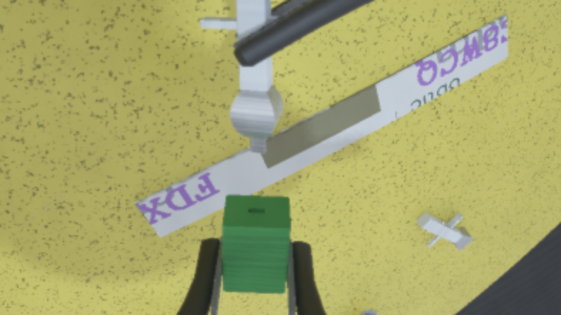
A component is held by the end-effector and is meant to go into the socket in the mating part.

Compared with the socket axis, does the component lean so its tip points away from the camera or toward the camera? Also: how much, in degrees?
away, 2.6 degrees
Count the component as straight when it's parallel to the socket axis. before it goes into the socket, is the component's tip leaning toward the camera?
no
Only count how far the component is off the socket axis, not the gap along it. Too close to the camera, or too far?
Too far.
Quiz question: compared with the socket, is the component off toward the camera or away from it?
Away from it
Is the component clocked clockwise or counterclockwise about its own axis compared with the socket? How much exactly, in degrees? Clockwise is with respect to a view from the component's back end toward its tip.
Hard to tell from this view: probably between 21.0 degrees clockwise and 17.0 degrees counterclockwise. I'd look again from closer, or from another side.
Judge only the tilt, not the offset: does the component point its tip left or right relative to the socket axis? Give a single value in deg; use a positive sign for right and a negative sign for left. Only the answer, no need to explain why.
+3.0
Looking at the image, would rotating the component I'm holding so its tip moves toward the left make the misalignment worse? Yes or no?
No
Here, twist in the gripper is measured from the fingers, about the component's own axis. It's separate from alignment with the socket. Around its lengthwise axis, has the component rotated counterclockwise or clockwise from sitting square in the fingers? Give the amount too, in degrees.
Hard to tell from this view: somewhere between 39.0 degrees clockwise and 1.0 degrees clockwise. A closer look or another angle would help.
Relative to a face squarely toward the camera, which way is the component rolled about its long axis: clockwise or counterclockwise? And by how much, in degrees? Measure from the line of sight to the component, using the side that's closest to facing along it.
Hard to tell from this view: somewhere between 42.0 degrees clockwise and 4.0 degrees clockwise. I'd look again from closer, or from another side.
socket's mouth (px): (257, 210)
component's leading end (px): (258, 151)
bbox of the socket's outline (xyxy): [248, 208, 266, 213]
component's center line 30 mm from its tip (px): (255, 40)
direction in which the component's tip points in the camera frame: [0.05, 0.91, 0.41]
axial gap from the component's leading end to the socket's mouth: 17.2 mm
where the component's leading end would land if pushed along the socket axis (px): (256, 207)
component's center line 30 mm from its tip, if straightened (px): (261, 38)
